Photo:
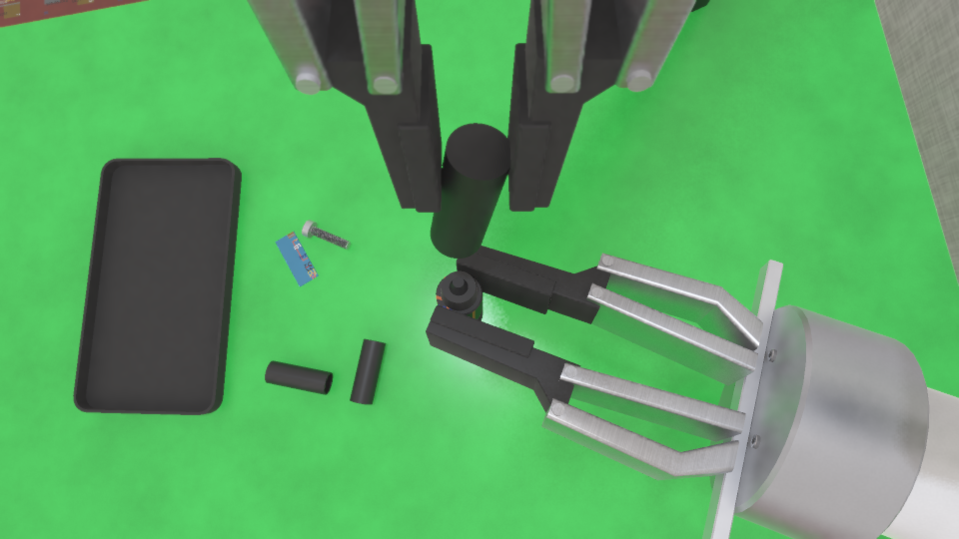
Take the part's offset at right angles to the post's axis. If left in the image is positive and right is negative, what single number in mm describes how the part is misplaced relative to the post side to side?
-0.8 mm
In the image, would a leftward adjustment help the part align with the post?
Yes
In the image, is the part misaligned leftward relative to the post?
No
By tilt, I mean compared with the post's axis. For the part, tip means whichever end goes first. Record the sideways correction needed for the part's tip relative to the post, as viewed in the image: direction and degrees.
Right, 9.3°
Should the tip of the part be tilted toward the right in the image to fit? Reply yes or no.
yes
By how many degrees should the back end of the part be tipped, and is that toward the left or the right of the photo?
9.3°, toward the left.
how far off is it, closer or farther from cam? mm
farther, 6.2 mm
